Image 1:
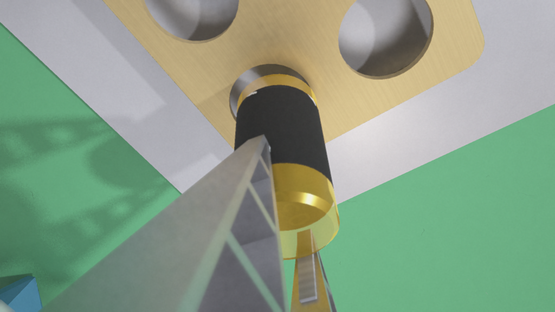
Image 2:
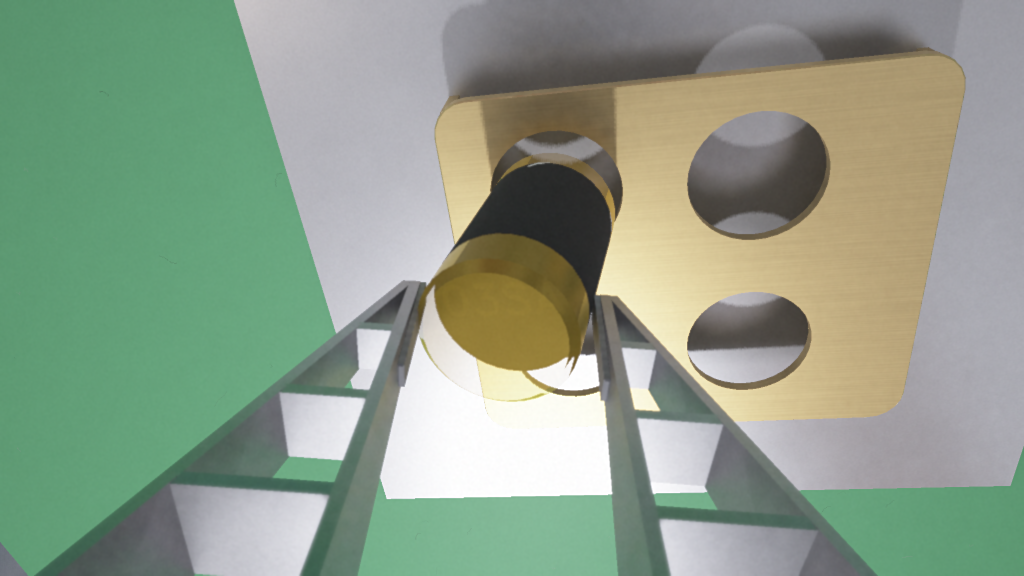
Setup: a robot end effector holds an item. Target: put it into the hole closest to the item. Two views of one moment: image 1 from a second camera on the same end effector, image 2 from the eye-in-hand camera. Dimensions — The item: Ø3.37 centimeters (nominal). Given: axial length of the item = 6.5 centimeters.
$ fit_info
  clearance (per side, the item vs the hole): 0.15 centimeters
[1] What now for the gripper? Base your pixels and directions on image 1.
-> Tilt the item's tail end 2.6 degrees to the left and 8.0 degrees nearer to the camera, pivoting on its leading end. Shift the item 2.5 mm to the left. Then push it straight in.
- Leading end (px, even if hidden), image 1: (277,106)
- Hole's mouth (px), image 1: (271,104)
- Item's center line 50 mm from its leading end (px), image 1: (282,195)
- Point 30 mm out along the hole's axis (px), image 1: (269,141)
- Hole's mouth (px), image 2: (556,194)
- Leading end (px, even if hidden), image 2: (554,209)
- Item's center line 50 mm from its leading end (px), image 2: (512,301)
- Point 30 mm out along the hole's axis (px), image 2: (551,245)
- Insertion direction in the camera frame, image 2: [0.09, -0.52, 0.85]
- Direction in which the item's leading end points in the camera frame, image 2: [0.23, -0.49, 0.84]
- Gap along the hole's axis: 3.8 mm
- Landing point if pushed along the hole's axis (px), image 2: (554,203)
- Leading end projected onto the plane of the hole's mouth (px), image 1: (277,102)
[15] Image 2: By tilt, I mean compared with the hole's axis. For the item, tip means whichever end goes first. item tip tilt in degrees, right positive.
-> 8.3
